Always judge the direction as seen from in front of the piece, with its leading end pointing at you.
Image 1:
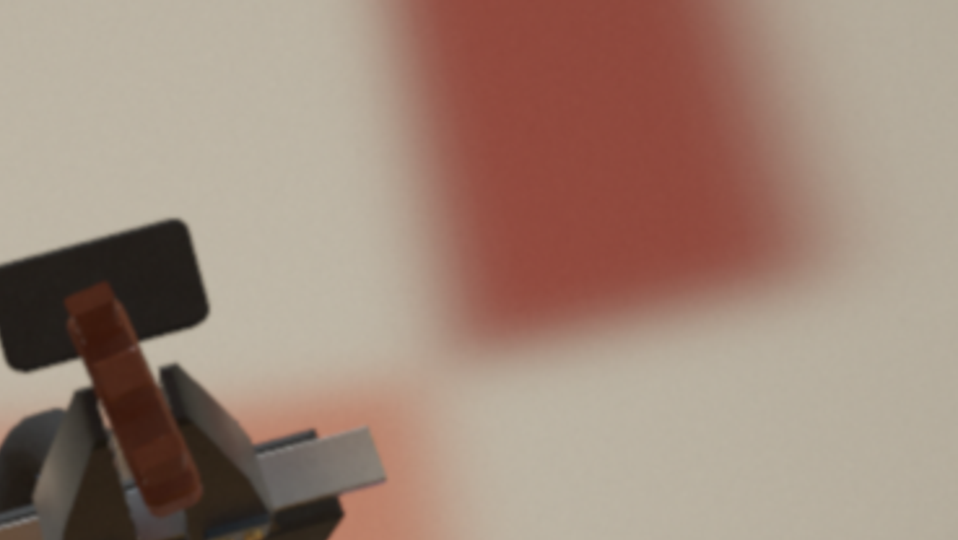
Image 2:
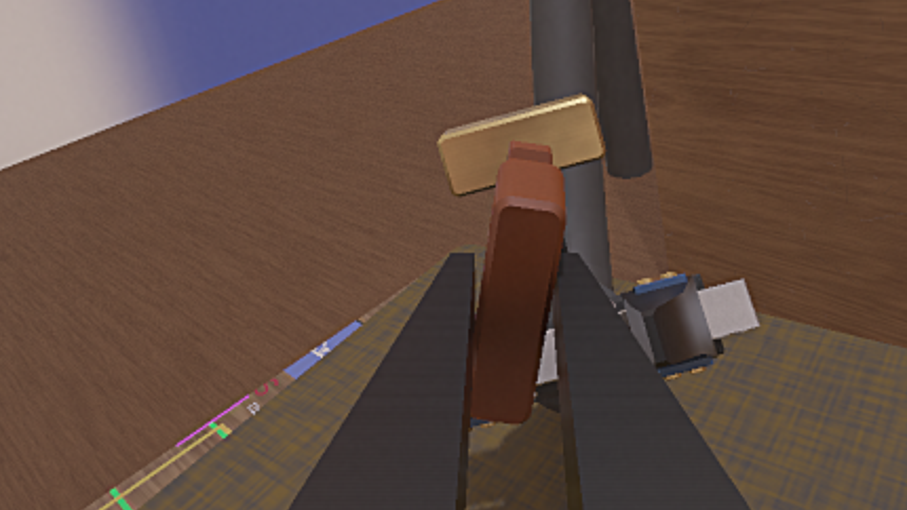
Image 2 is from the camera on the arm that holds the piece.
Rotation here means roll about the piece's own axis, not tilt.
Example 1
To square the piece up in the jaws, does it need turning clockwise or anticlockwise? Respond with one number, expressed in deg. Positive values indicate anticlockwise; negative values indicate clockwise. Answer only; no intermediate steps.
-8
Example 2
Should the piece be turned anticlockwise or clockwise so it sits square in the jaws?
clockwise
